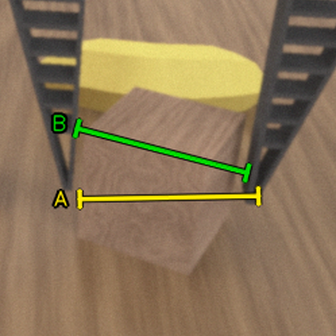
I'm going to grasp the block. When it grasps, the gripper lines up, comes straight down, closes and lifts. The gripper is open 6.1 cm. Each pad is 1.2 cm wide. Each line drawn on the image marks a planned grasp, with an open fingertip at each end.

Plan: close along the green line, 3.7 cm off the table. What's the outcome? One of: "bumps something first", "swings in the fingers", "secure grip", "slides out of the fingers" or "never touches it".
secure grip
